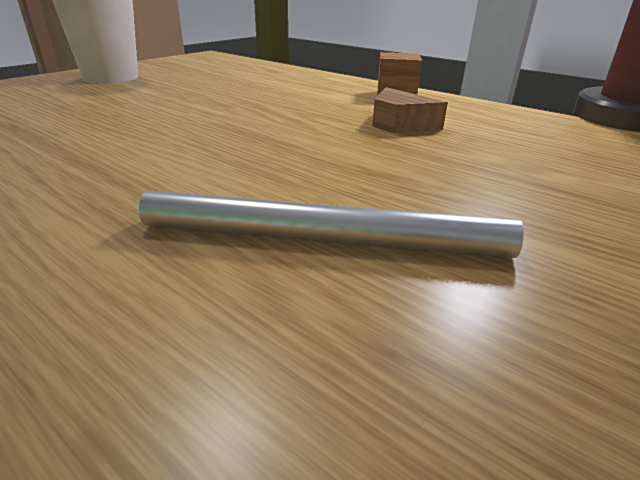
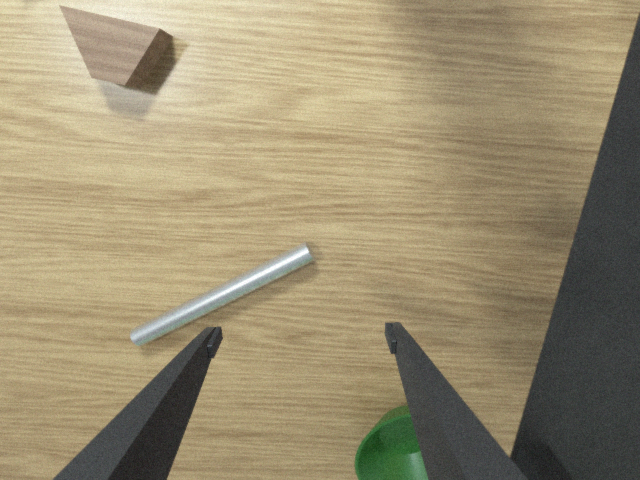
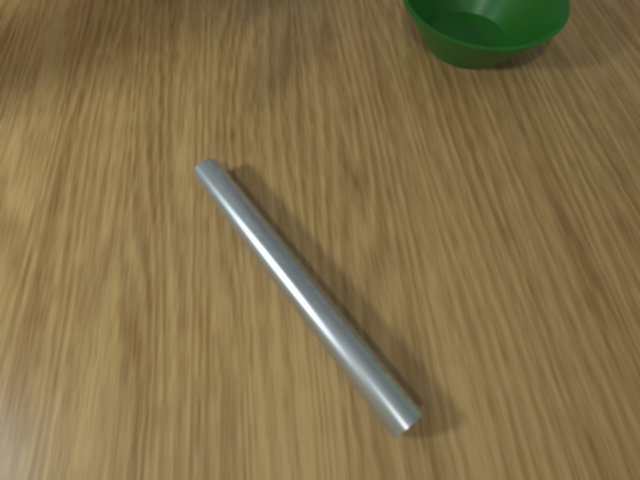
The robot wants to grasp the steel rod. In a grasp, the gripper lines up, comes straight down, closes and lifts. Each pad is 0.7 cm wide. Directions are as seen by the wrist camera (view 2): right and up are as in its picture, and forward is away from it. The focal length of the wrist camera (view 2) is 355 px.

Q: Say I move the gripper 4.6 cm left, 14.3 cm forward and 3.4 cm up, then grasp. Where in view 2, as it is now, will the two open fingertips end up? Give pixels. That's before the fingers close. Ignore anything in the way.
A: [214, 249] and [300, 246]

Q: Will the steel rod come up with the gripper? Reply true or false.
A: false
